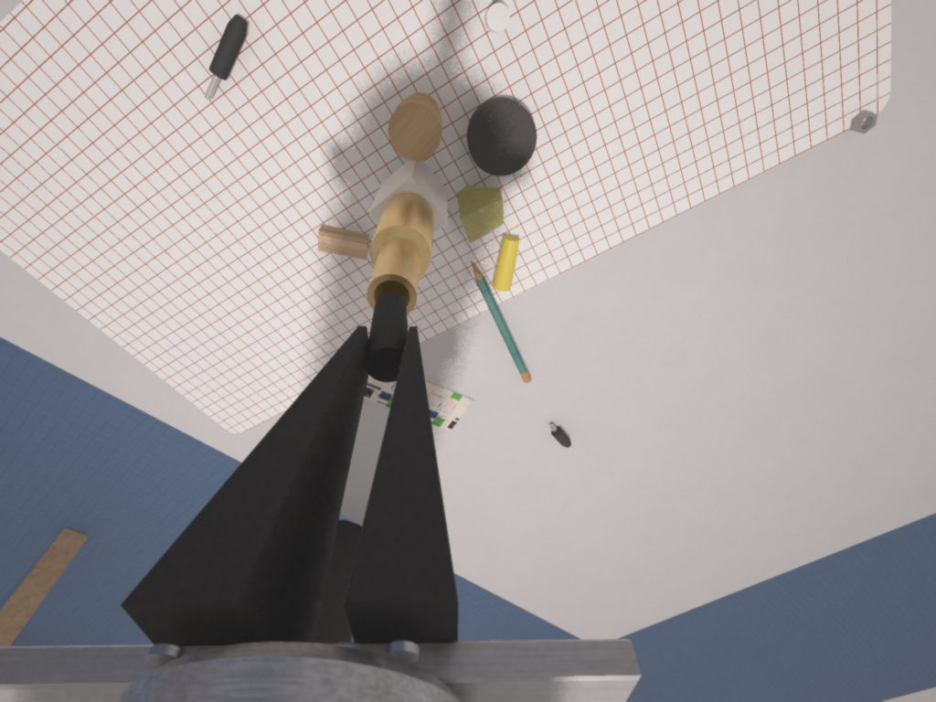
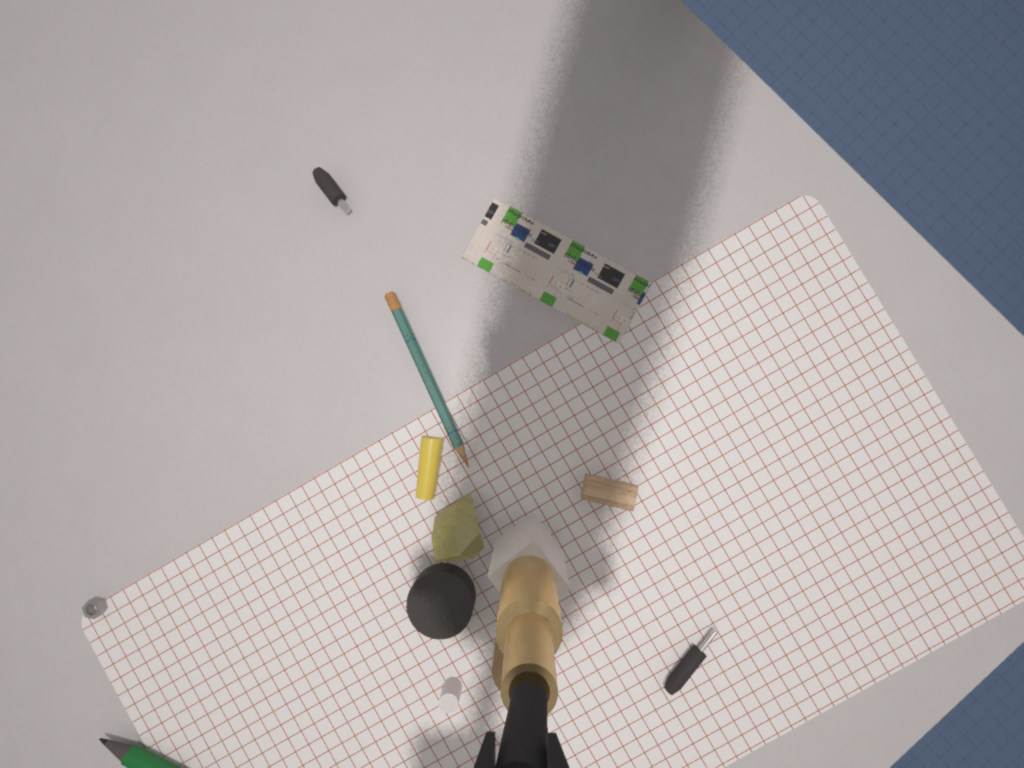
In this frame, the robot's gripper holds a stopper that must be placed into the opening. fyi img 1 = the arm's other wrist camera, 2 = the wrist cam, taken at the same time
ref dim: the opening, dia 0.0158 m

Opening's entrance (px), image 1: [392, 296]
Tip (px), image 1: [390, 306]
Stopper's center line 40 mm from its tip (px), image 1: [387, 363]
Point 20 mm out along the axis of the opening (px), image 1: [387, 320]
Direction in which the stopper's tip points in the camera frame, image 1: [-0.11, -0.59, 0.80]
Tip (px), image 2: [529, 700]
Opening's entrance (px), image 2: [529, 692]
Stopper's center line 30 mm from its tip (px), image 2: [522, 760]
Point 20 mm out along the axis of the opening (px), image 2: [529, 729]
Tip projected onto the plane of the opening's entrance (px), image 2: [529, 689]
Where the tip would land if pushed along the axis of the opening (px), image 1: [392, 298]
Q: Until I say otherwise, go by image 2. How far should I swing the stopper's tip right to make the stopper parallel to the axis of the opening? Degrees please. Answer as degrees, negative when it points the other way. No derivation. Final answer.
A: -4
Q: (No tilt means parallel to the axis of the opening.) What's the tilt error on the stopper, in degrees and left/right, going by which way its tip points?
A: 4° right
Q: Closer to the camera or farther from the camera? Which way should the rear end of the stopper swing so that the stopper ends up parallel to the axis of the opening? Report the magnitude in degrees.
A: Farther, 1°
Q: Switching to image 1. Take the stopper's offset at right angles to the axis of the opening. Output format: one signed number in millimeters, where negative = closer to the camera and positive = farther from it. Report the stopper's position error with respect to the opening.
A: 1.0
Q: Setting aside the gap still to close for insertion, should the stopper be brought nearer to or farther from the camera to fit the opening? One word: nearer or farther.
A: nearer
